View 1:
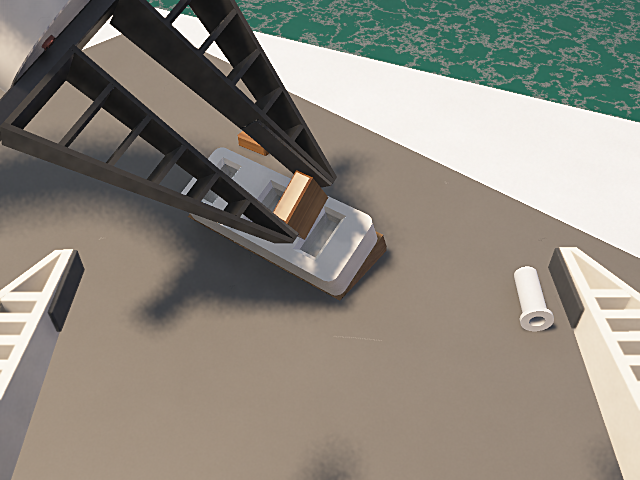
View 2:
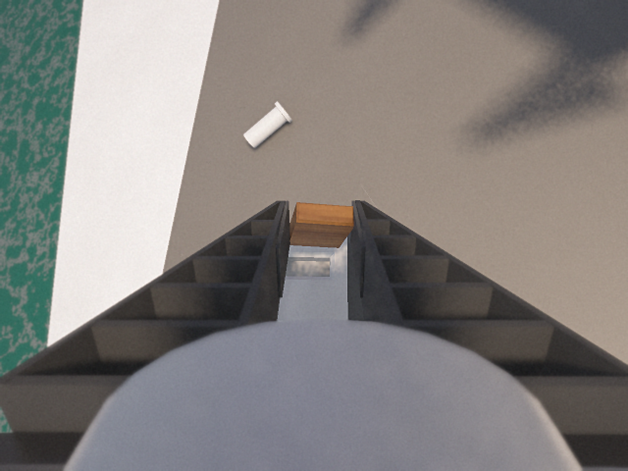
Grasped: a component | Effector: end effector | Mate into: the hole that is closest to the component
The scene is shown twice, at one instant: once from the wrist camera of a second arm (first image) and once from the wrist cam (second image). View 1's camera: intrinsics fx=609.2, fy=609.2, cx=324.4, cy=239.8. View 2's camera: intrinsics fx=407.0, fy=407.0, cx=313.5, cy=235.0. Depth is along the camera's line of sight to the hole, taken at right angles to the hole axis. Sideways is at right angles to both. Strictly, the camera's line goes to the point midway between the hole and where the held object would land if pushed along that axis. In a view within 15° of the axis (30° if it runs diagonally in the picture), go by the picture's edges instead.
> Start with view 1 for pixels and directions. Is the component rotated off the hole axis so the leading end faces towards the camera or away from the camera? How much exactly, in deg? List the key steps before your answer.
Leading end at (309, 215)
20 mm back along its center line: (294, 200)
If it were straight, that would be at (297, 190)
The difference has a component of 6.9 px towards the camera
At about 2.15 px/mm, that's 6.9 / 2.15 = 3.2 mm
Its rear end leans asin(3.2 / 20) = 9° that way, so its leading end points away from the camera
So: 9 deg away
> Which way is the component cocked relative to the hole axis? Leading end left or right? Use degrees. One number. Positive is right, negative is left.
7
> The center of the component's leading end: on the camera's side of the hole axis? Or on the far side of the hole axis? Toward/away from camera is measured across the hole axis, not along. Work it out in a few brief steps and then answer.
View 1: leading end at (309, 215), hole at (319, 232)
View 2: leading end at (313, 238), hole at (306, 265)
Let g be the gap along the axis, d the offset away from view 1's camera, and s the offset to the right in view 1
s ≈ -0.5 mm
In view 1 it looks 8.1 mm out along the axis: 0.51 g + 0.86 d = 8.1
In view 2 it looks 10.2 mm out along the axis: 0.23 g - 0.72 d + 0.66 s = 10.2
Solving: g = 26.4 mm, d = -6.2 mm
So: Camera's side
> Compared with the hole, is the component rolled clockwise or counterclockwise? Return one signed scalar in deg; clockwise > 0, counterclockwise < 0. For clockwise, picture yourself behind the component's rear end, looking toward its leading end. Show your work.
Across its leading end, its midline runs from (298, 235) to (320, 196)
Matched to the hole, that would run from (298, 234) to (320, 196)
So it's rolled about 1° counterclockwise
So: -1
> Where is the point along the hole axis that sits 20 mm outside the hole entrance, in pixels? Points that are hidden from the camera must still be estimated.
(308, 211)
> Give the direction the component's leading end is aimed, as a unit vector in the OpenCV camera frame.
[0.26, 0.26, 0.93]
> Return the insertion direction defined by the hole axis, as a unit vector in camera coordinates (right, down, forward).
[0.22, 0.45, 0.87]
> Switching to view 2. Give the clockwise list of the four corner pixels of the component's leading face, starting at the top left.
(290, 230), (336, 233), (336, 246), (290, 244)
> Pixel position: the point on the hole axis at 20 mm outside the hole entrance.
(304, 254)
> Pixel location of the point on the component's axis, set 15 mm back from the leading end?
(320, 223)
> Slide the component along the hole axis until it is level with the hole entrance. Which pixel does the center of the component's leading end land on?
(314, 255)
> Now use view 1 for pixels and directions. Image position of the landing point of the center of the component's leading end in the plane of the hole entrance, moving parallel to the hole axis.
(323, 243)
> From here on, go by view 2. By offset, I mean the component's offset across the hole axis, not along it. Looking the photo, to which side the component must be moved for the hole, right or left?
Left
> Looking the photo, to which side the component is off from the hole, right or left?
Right
